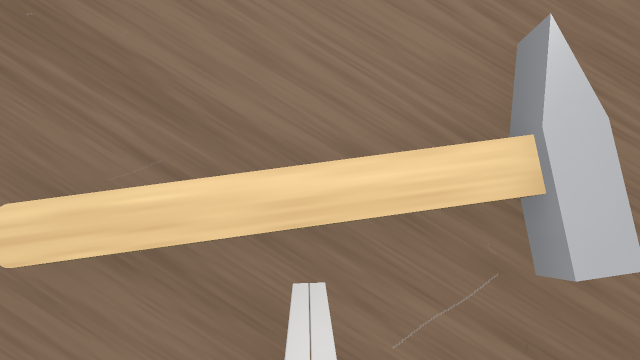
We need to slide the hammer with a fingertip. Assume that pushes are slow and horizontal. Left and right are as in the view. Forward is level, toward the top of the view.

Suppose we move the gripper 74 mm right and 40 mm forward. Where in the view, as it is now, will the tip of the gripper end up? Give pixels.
(515, 181)

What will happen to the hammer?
It slides, and turns clockwise by about 15° (seen from above).
